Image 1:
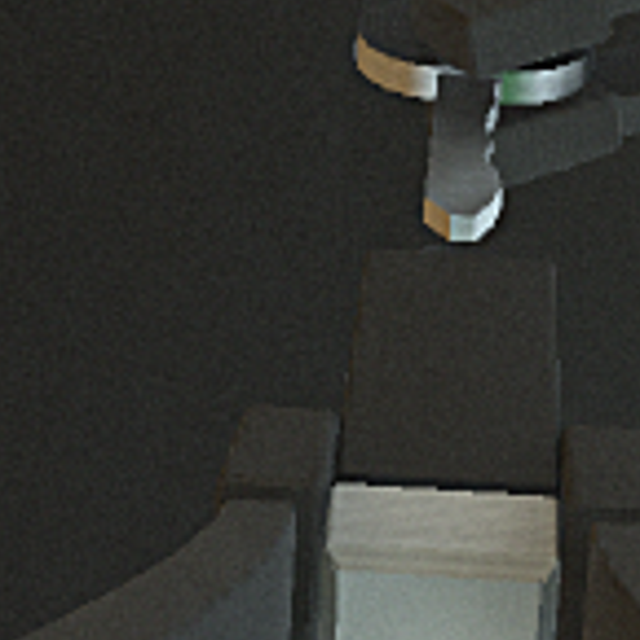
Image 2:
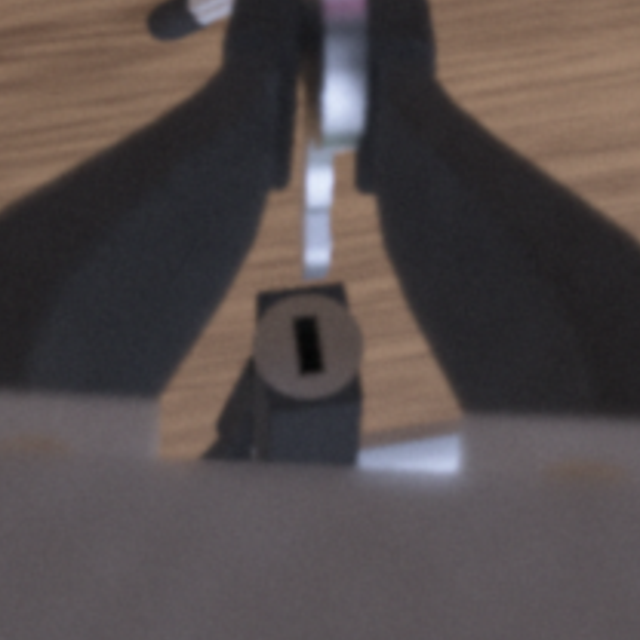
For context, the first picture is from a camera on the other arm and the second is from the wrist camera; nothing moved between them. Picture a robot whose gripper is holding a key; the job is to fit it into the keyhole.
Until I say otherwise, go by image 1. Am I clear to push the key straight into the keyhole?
Yes. It's lined up and straight, so guide it straight in.
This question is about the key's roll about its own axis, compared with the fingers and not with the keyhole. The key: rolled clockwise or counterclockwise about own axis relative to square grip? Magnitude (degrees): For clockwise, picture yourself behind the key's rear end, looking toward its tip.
10° counterclockwise
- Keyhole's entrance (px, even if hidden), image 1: (457, 311)
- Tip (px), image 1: (462, 228)
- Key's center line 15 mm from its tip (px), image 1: (468, 150)
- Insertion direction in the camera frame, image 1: [-0.02, 0.40, -0.92]
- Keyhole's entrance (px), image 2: (308, 344)
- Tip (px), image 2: (312, 270)
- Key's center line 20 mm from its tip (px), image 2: (318, 151)
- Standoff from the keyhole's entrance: 14 mm
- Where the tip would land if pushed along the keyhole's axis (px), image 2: (308, 344)
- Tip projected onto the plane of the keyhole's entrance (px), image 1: (457, 312)
